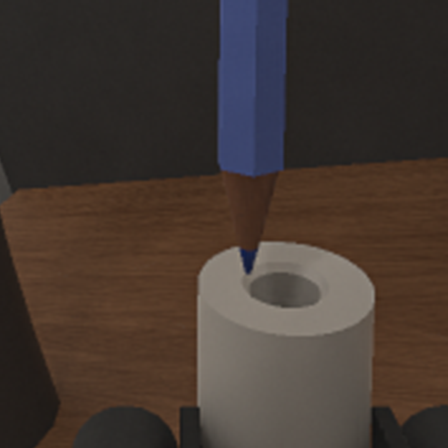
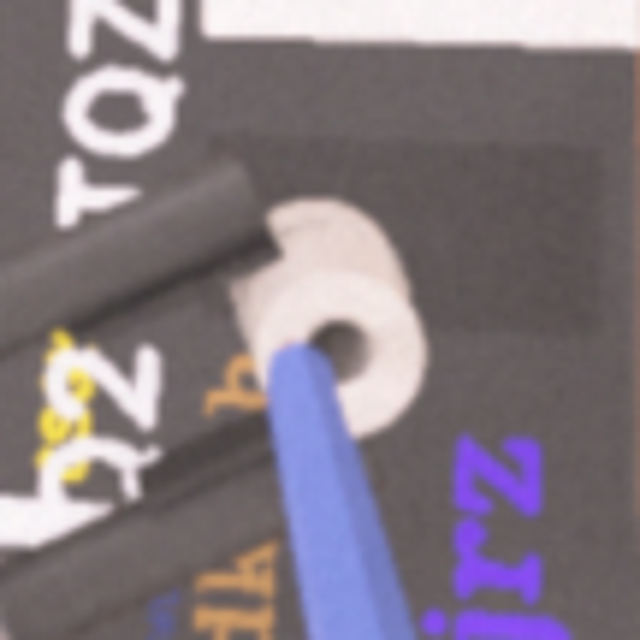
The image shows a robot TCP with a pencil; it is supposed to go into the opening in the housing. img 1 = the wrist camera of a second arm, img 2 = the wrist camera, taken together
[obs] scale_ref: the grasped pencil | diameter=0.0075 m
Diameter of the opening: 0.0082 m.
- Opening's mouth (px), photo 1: (285, 283)
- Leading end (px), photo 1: (248, 272)
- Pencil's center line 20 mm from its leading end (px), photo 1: (251, 90)
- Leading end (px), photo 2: (289, 342)
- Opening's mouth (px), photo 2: (339, 354)
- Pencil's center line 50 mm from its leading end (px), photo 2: (327, 499)
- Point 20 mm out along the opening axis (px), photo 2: (357, 406)
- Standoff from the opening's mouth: 3.9 mm
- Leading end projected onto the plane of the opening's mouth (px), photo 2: (287, 333)
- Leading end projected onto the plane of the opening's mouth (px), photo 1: (247, 307)

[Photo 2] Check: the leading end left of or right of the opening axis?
Left

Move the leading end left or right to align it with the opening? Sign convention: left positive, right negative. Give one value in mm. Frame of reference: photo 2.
-5.3

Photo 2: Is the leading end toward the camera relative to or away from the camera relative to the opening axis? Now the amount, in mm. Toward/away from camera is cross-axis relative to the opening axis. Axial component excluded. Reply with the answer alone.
Toward, 4.2 mm

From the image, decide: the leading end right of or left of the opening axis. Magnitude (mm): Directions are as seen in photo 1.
Left, 4.1 mm

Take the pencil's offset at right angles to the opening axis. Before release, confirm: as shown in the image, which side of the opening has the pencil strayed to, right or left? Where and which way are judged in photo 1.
Left
